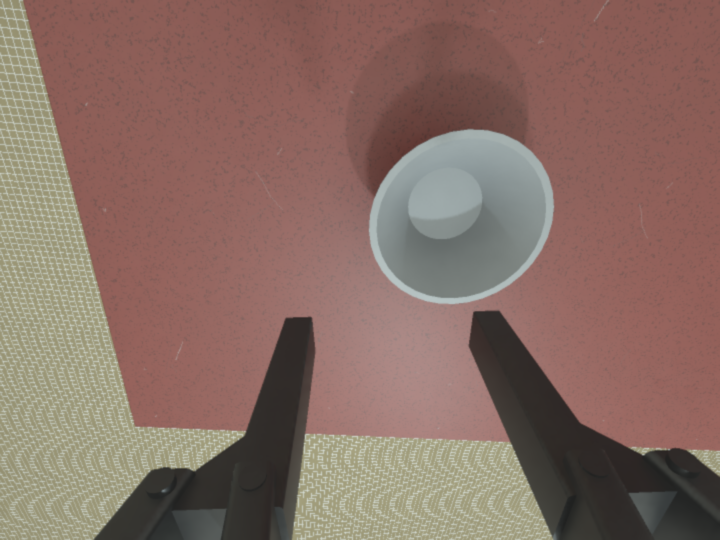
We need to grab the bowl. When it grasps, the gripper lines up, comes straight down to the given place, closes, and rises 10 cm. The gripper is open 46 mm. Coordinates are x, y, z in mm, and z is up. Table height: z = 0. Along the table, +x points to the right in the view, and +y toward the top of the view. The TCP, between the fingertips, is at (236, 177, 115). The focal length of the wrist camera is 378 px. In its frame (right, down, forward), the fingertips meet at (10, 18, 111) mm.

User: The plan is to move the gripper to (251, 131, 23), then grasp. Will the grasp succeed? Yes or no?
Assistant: No

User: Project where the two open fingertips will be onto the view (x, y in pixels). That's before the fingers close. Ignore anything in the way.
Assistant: (358, 299) and (439, 296)

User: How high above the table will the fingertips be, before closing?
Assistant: 23 mm

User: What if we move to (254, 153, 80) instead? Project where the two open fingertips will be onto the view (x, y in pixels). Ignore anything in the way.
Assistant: (370, 327) and (483, 323)

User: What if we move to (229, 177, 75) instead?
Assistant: (305, 271) and (424, 268)
